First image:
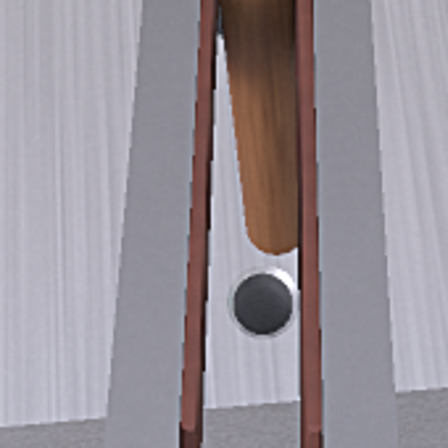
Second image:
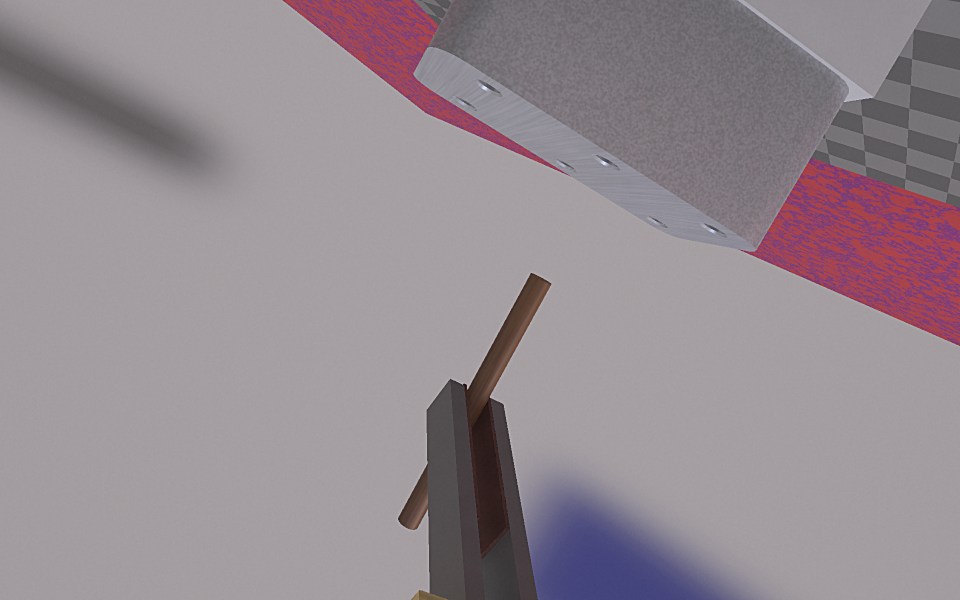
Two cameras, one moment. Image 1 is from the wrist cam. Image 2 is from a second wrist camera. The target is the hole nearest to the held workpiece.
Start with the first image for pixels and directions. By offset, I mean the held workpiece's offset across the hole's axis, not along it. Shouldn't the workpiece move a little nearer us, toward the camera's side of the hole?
No
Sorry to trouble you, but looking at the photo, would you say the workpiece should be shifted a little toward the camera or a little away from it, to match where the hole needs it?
away
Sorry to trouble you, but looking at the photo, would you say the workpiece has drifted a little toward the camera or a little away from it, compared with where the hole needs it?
toward
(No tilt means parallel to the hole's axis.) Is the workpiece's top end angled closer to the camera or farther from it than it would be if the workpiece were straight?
It's angled farther from the camera.
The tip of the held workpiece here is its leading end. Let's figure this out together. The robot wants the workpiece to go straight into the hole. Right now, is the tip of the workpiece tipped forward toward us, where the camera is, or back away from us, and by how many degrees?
Forward toward us, 5 degrees.
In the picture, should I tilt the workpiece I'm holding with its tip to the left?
Yes
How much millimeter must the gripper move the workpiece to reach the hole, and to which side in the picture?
1.0 mm to the left
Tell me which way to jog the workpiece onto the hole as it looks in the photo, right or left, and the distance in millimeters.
Left, 1.0 millimeters
